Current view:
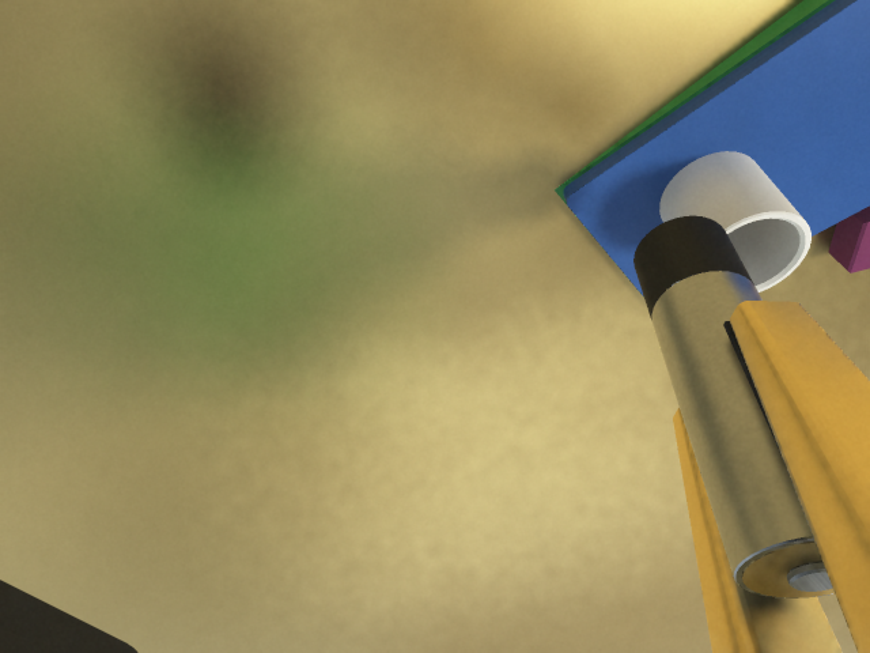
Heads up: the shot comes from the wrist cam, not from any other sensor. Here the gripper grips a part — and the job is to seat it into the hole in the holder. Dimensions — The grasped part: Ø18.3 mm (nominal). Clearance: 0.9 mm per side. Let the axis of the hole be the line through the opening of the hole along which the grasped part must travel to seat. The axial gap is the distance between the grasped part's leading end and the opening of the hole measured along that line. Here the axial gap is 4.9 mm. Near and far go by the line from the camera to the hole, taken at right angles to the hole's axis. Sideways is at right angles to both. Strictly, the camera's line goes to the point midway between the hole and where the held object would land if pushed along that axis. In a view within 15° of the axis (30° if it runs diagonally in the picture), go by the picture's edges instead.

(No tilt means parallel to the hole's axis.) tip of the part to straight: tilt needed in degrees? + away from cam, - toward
-5.1°
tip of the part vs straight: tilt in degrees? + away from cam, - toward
+5.1°
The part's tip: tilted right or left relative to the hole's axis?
Right
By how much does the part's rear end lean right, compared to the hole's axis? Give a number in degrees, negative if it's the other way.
-3.6
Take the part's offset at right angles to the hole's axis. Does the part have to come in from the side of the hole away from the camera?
No
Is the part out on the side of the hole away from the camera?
No
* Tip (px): (679, 252)
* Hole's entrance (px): (752, 258)
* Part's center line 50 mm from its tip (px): (769, 466)
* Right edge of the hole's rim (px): (800, 233)
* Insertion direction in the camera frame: [-0.06, -0.72, 0.70]
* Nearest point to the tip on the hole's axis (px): (763, 273)
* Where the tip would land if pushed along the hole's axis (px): (671, 238)
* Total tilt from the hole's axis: 6.2°
